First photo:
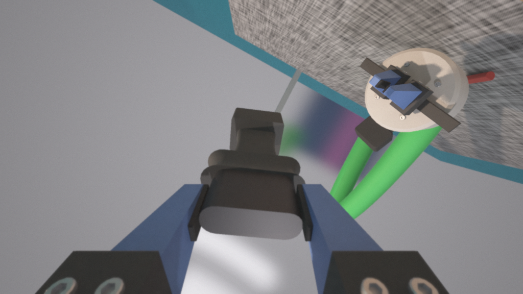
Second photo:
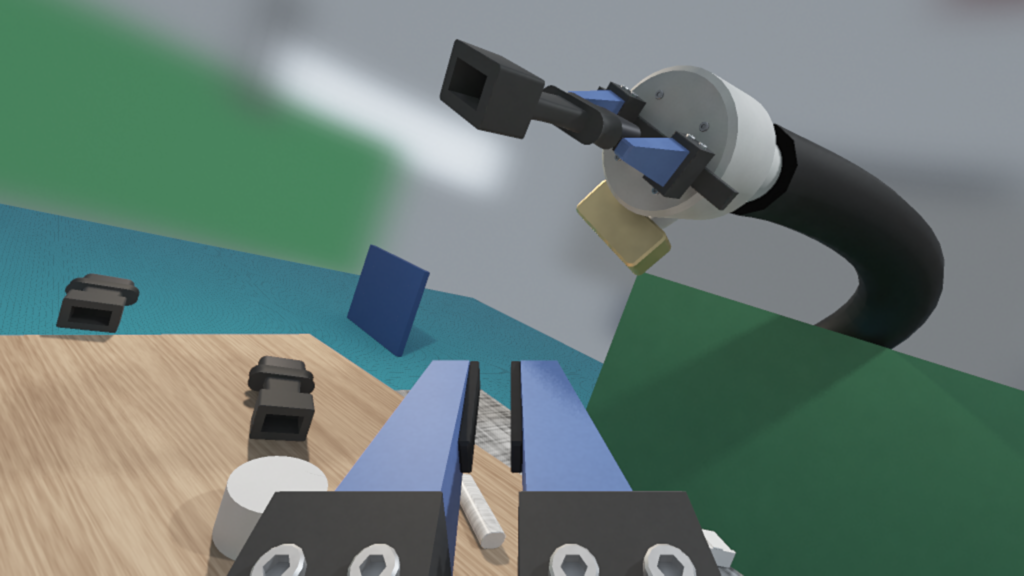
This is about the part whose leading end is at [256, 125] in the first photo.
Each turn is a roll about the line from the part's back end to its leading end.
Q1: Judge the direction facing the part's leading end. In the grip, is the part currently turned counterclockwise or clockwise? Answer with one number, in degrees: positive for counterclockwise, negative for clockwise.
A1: 7
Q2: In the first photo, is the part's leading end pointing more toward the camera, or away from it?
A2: away
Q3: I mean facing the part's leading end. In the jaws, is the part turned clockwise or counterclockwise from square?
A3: counterclockwise
